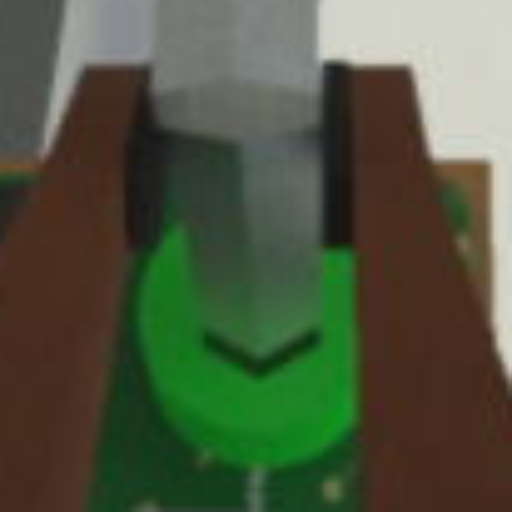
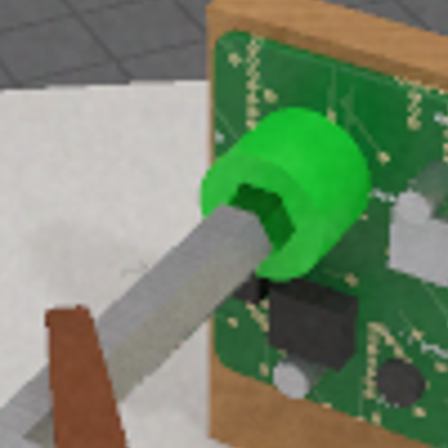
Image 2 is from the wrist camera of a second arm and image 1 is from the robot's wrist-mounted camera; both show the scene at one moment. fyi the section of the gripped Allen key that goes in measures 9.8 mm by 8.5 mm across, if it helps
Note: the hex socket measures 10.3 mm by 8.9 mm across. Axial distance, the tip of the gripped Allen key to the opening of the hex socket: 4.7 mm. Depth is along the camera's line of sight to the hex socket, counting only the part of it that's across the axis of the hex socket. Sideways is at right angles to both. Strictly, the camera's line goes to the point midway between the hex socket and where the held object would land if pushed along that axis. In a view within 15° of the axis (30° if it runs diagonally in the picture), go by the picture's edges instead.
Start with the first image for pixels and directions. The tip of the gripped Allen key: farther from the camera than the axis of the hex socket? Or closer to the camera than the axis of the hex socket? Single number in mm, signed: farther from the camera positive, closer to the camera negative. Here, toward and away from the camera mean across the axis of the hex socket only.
0
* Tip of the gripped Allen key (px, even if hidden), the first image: (260, 292)
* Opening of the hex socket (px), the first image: (259, 309)
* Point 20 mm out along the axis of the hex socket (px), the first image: (252, 229)
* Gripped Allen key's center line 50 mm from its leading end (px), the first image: (239, 31)
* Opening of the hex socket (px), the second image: (260, 218)
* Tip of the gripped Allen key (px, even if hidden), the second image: (241, 235)
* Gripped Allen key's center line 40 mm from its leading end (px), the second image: (53, 414)
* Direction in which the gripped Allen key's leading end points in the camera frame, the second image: [0.59, -0.52, 0.62]
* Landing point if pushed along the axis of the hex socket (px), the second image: (260, 216)
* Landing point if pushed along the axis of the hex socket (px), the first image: (262, 310)
